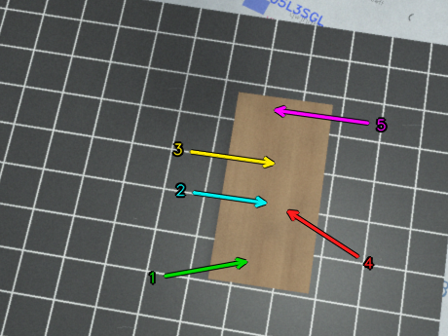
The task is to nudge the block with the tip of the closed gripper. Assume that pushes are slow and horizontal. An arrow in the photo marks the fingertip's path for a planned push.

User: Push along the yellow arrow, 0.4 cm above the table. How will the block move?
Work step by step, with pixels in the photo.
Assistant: The push goes from (191, 151) to (272, 163).
In the photo, it goes mostly right.
The center of mass is at (271, 198). Projected to the push's height, it's at (271, 204).
The push's line passes above the center of mass.
Pushing right, above the center of mass, turns it clockwise.
Answer: It slides, and turns clockwise by about 30° (seen from above).
